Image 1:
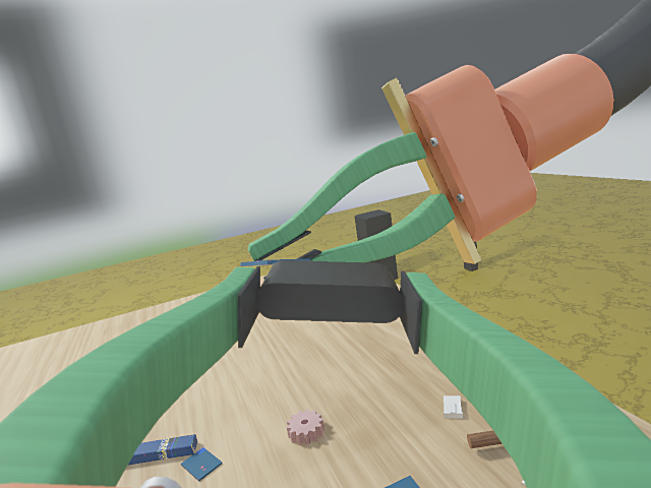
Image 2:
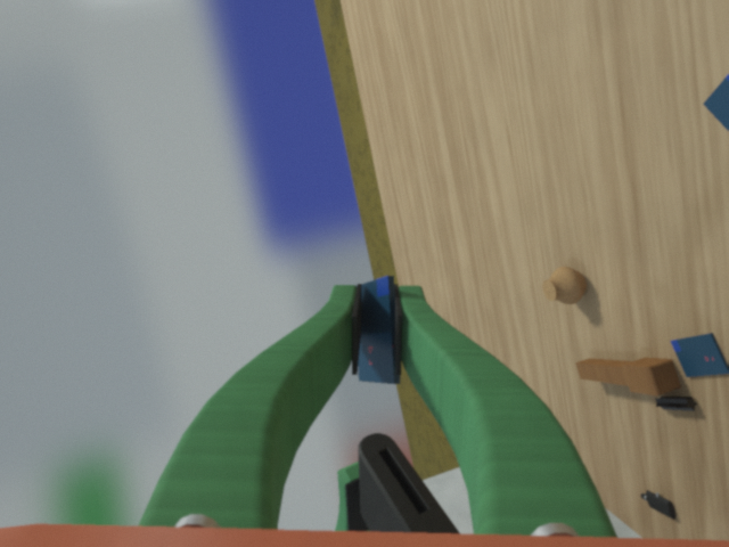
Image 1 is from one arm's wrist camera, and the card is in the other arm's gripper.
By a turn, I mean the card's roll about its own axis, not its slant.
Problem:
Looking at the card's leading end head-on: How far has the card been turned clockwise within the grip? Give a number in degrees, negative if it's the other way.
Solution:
28

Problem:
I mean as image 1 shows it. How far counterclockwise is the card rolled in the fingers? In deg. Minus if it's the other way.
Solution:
-28

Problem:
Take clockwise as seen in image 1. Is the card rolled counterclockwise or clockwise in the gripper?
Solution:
clockwise

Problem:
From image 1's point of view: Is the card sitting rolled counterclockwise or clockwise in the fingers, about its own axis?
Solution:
clockwise
